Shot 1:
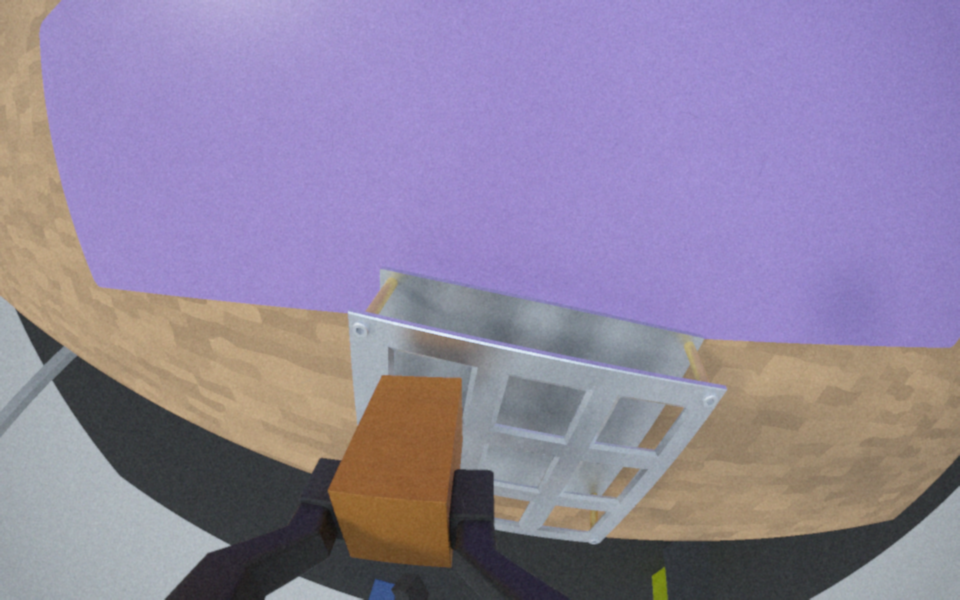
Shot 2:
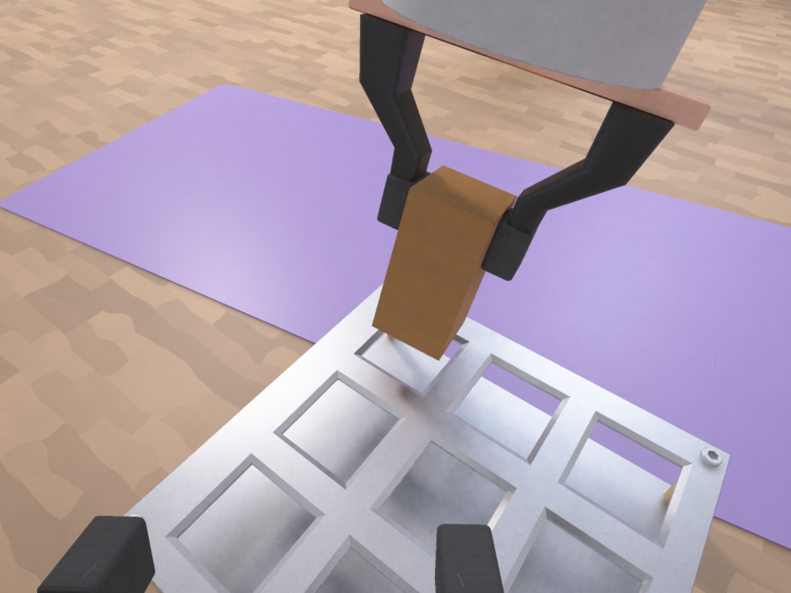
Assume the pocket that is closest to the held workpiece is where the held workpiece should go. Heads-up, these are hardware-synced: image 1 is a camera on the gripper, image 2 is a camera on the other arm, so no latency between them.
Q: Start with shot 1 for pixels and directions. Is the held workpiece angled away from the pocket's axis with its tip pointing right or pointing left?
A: Left
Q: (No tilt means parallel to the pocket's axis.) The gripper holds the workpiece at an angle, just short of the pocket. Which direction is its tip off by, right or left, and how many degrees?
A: Left, 3 degrees
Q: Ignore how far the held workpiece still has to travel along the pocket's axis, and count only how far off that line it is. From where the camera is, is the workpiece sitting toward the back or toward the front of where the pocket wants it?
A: front
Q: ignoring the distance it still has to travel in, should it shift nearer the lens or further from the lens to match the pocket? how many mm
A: further from the lens, 2.5 mm
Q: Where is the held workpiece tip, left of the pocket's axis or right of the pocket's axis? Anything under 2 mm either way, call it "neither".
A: neither
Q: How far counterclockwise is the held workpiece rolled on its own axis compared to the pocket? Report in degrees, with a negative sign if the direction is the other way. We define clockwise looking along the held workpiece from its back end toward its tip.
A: +9
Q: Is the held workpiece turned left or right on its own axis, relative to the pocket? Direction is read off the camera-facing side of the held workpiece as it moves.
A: Left
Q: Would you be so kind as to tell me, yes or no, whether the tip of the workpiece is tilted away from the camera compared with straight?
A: Yes
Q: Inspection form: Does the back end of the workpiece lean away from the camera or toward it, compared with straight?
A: The back end leans 15° toward the camera.
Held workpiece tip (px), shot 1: x=423, y=409
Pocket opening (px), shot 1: x=429, y=388
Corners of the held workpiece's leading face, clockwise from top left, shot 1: x=382, y=374, x=461, y=377, x=462, y=440, x=390, y=437
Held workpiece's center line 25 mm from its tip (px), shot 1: x=411, y=455
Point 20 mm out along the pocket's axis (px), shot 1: x=414, y=428
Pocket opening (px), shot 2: x=412, y=347
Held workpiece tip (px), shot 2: x=419, y=324
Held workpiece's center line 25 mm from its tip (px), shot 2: x=438, y=270
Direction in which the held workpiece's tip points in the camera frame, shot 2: [-0.23, 0.78, 0.58]
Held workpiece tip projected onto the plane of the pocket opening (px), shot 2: x=418, y=345
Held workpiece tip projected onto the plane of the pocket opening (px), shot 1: x=432, y=385
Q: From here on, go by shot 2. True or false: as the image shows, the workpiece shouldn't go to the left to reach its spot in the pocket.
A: False
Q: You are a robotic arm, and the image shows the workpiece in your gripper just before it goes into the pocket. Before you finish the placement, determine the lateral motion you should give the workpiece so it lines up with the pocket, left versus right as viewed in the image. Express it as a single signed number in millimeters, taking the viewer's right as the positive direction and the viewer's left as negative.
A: -2.2 mm
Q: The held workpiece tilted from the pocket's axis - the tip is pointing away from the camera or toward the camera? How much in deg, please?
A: 9 degrees toward
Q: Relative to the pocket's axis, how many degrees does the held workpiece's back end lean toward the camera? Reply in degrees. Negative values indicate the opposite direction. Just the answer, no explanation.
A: -9
